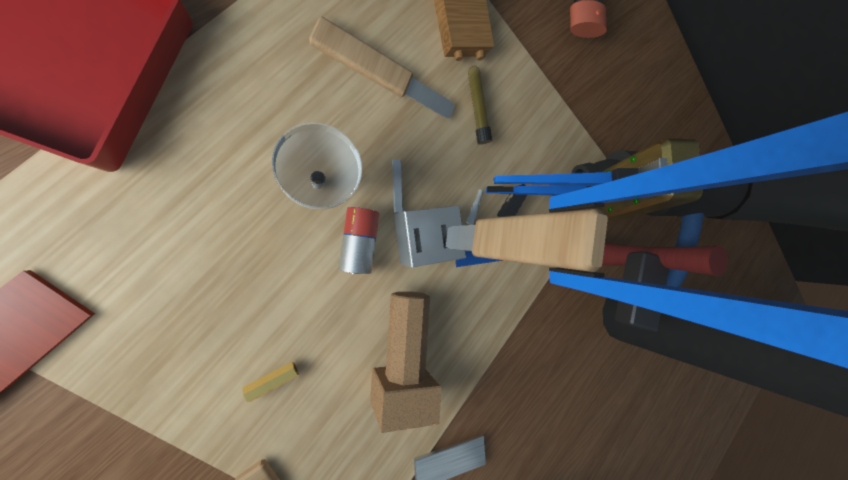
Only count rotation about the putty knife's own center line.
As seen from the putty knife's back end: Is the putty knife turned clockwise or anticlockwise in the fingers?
Clockwise

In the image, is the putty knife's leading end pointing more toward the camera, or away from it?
Away

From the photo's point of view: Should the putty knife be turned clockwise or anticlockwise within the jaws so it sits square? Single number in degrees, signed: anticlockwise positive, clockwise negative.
8
